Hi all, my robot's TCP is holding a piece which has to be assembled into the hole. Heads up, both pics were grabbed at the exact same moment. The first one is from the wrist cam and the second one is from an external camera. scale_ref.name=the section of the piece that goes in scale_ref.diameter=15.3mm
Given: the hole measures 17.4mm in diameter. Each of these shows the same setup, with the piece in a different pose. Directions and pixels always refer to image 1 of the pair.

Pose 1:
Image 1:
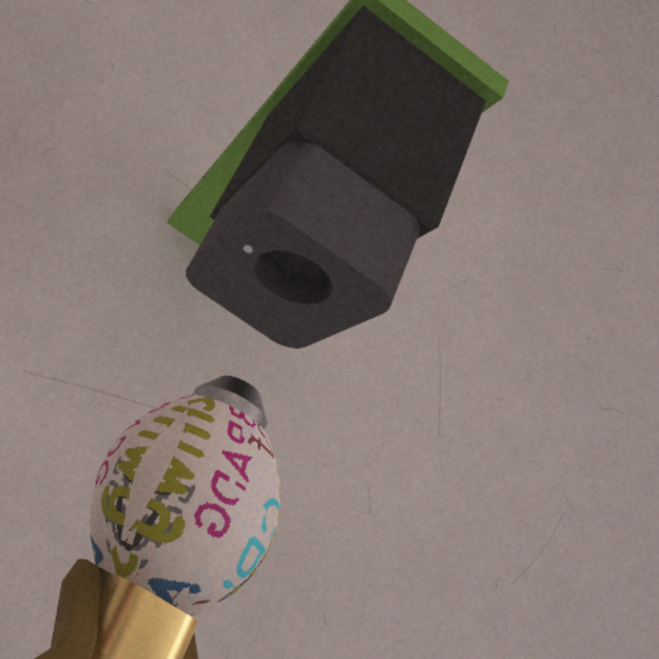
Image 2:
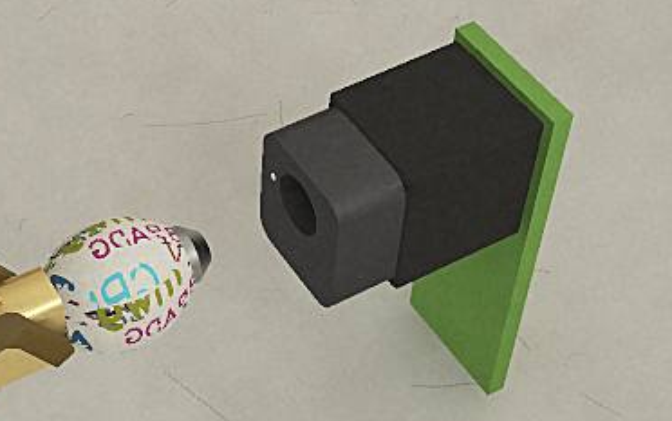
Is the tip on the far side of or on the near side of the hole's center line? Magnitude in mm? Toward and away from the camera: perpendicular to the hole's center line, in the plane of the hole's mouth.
0.0 mm
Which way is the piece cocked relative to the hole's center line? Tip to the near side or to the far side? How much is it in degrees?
0°
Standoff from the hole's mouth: 28.2 mm

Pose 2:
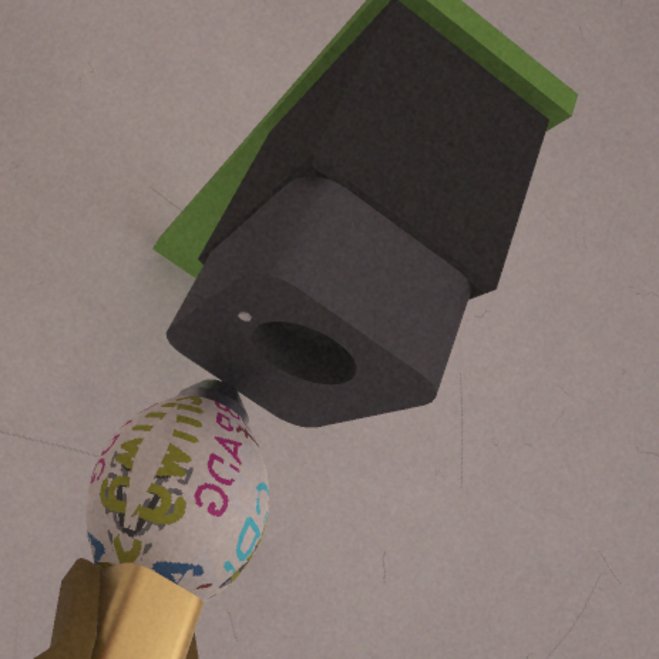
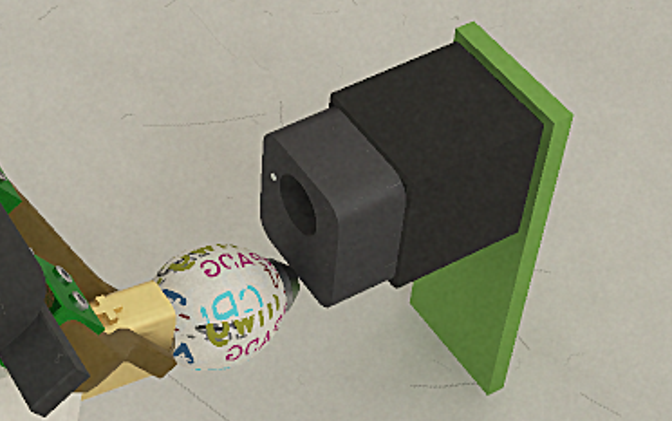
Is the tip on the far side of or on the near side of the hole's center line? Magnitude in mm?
Far side, 28.3 mm
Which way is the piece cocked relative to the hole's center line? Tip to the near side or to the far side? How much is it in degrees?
Far side, 9°
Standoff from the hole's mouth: 0.9 mm

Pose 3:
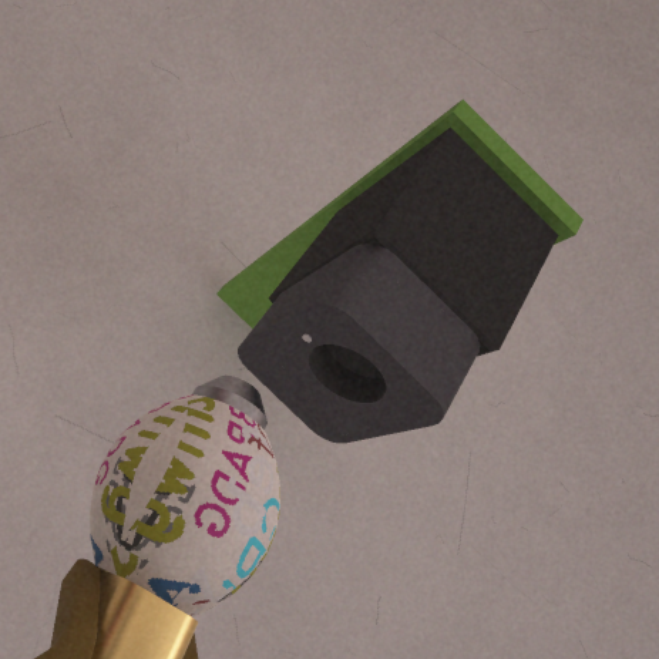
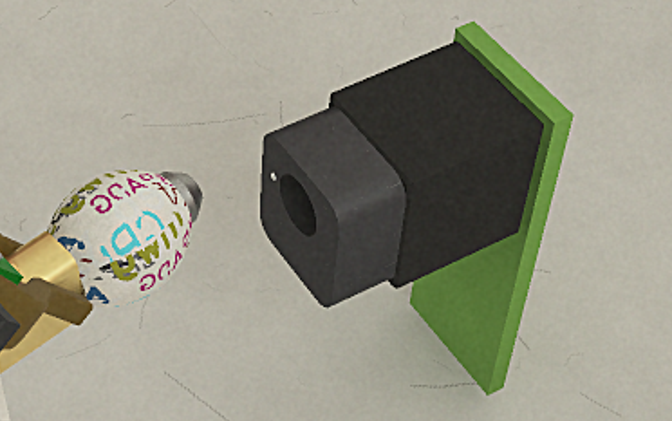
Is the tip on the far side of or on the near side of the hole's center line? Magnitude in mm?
Near side, 7.3 mm
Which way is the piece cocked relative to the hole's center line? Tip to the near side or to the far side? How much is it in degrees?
Near side, 6°
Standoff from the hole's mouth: 21.5 mm
